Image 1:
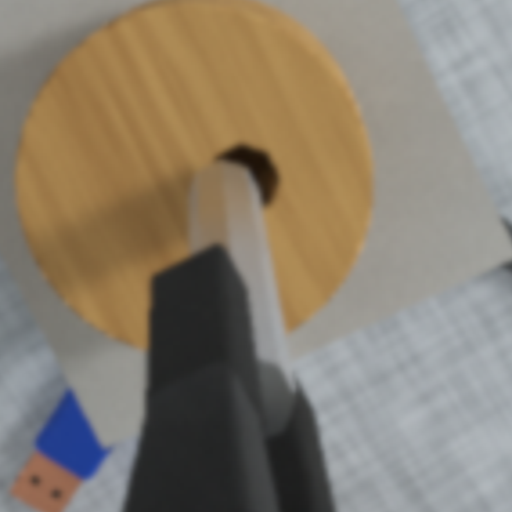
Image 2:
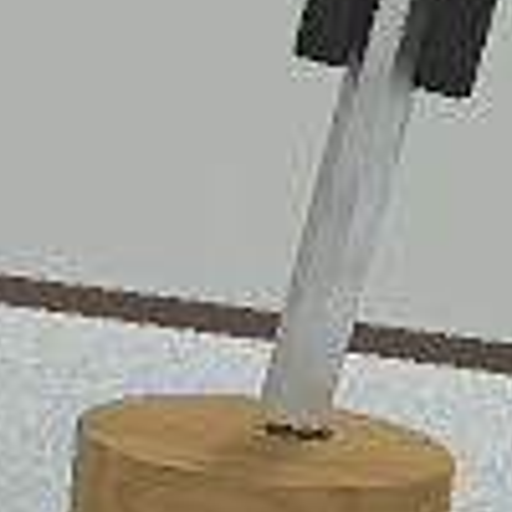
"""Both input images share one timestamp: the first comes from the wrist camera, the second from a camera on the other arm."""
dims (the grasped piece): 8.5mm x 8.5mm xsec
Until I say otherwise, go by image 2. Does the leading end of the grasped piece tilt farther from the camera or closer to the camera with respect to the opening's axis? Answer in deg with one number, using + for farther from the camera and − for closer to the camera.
+1
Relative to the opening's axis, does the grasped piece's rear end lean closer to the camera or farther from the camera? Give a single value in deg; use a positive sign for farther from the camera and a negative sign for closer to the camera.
-1
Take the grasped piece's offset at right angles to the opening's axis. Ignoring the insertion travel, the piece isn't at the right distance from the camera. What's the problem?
It's too close to the camera.
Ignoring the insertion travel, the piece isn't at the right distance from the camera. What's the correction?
Move it farther from the camera.
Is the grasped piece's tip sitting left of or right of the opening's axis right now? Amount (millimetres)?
0.7 mm left
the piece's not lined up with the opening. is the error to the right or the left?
to the left
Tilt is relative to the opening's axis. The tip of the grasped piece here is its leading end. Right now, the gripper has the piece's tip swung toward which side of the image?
Left
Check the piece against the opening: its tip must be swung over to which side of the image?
Right
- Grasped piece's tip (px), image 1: x=223, y=193
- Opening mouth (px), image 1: x=243, y=180
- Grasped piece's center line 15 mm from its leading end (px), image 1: x=227, y=235
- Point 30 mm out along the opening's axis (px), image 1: x=235, y=238
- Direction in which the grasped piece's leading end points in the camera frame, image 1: [-0.05, -0.27, 0.96]
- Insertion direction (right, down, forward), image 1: [0.03, -0.15, 0.99]
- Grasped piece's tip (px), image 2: x=291, y=417
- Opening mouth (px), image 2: x=295, y=430
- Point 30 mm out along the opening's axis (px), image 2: x=322, y=198
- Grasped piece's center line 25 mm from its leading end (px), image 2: x=341, y=228
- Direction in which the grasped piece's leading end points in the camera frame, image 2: [-0.23, 0.94, 0.27]
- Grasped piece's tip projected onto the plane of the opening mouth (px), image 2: x=289, y=434
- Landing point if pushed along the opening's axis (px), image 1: x=224, y=189
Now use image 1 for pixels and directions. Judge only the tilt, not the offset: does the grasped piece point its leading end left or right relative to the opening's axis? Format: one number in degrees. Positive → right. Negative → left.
-5
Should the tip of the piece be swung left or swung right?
It should be swung right.
